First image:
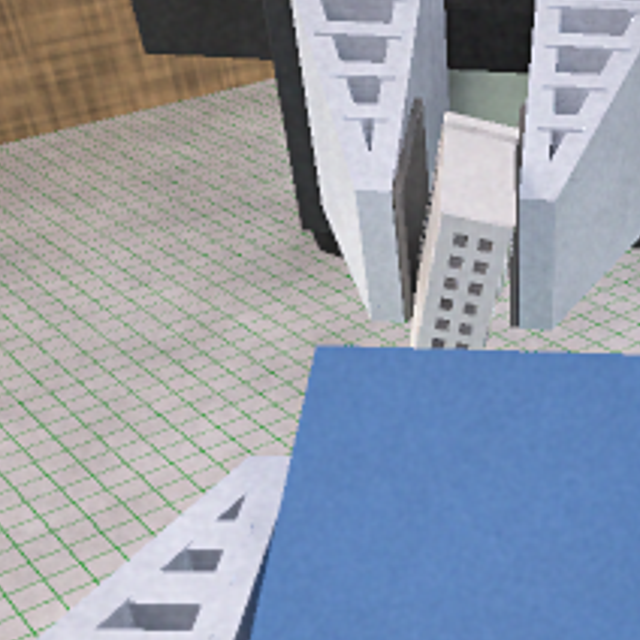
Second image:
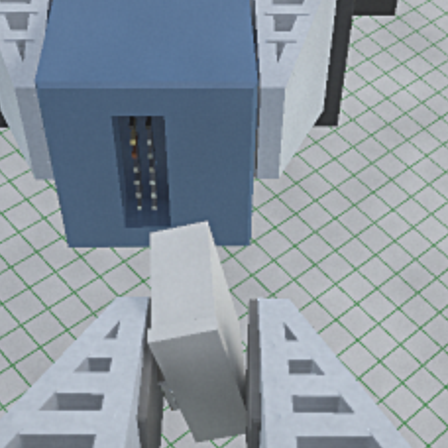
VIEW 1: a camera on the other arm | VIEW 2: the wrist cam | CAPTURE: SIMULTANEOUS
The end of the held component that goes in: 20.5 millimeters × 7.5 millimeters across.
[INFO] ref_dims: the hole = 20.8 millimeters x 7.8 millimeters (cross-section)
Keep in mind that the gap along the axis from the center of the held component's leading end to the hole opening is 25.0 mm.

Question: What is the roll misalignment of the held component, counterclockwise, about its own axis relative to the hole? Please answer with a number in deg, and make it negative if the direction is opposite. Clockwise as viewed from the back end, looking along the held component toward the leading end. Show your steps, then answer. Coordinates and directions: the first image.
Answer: Across its leading end, its midline runs from x=422, y=299 to x=494, y=314
Matched to the hole, that would run from x=422, y=306 to x=494, y=307
So it's rolled about 13° counterclockwise
Answer: 13
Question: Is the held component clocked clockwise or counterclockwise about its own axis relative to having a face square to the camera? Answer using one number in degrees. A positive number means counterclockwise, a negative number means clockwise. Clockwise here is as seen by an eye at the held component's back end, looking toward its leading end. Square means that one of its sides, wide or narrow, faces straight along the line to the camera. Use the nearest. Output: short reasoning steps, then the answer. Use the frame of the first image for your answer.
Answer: Across its leading end, its midline runs from x=422, y=299 to x=494, y=314
Square to the camera, that would run from x=422, y=304 to x=494, y=309
So it's rolled about 9° counterclockwise
Answer: 9
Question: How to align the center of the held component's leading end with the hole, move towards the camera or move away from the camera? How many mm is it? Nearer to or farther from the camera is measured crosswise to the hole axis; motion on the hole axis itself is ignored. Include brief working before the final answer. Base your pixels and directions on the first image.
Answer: The first image: leading end at x=458, y=307, hole at x=534, y=485
The second image: leading end at x=198, y=280, hole at x=143, y=175
Let g be the gap along the axis, d the offset away from the first image's camera, and s the offset to the right in the first image
s ≈ -8.5 mm
In the first image it looks 18.0 mm out along the axis: 0.69 g - 0.72 d - 0.04 s = 18.0
In the second image it looks 13.1 mm out along the axis: 0.59 g + 0.79 d + 0.15 s = 13.1
Solving: g = 25.1 mm, d = -0.5 mm
Answer: 0.5 mm away
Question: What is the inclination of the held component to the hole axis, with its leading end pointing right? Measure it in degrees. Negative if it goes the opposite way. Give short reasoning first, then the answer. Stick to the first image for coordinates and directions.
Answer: Leading end at x=458, y=307
10 mm back along its center line: x=460, y=254
If it were straight, that would be at x=464, y=251
The difference has a component of 3.3 px left
At about 9.23 px/mm, that's 3.3 / 9.23 = 0.4 mm
Its back end leans asin(0.4 / 10) = 2° that way, so its leading end points right
Answer: 2
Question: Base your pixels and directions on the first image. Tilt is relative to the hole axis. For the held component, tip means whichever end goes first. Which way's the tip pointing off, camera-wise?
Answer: Toward the camera.
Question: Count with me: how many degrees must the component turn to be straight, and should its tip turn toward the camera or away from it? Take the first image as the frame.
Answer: 2 degrees, away from the camera.
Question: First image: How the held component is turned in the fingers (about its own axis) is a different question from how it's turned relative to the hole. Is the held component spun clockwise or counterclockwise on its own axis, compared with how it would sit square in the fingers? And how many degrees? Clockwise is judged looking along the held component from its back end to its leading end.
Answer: 13° counterclockwise
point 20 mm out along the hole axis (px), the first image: x=538, y=347
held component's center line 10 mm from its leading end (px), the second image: x=201, y=336
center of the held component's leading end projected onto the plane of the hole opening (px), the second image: x=196, y=170
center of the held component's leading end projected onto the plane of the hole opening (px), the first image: x=441, y=474
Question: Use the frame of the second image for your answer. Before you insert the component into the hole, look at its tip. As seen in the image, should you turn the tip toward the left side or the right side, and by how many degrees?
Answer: The right side, 2 degrees
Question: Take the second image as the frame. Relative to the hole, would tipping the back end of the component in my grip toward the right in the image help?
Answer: No
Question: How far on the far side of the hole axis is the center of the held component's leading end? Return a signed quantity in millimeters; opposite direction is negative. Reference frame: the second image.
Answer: -1.6
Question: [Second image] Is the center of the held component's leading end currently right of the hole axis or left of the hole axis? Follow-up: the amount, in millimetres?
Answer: 8.3 mm right
